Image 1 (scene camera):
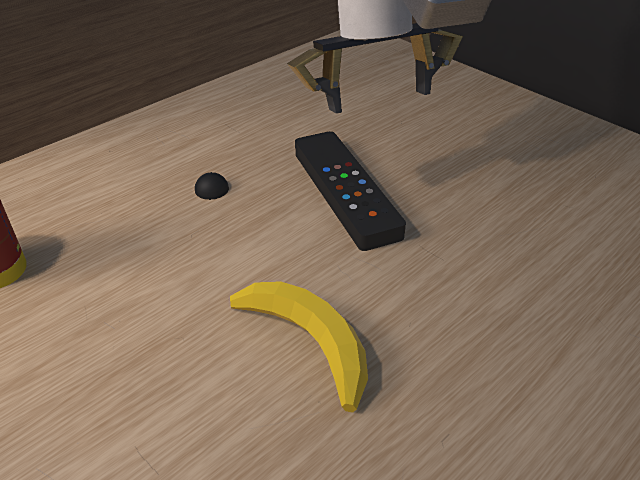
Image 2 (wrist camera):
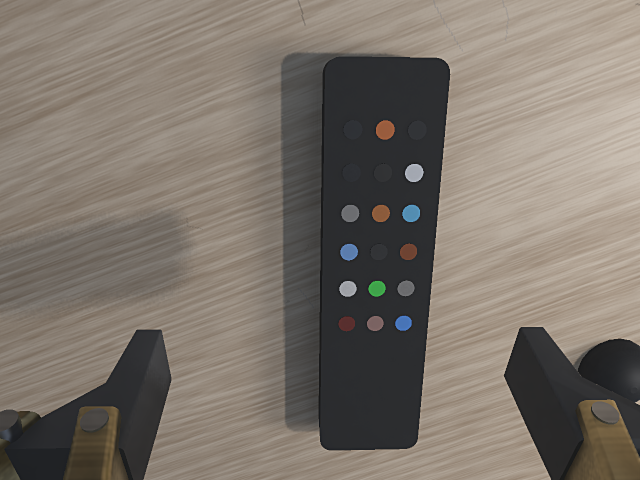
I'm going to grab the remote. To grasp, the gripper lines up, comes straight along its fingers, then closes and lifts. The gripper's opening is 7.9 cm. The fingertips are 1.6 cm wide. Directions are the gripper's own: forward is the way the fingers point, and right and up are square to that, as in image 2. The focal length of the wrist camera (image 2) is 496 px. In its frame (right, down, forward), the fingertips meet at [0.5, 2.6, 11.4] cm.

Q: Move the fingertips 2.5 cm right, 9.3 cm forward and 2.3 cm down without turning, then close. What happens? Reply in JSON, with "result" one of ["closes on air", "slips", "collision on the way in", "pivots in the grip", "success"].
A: {"result": "success"}
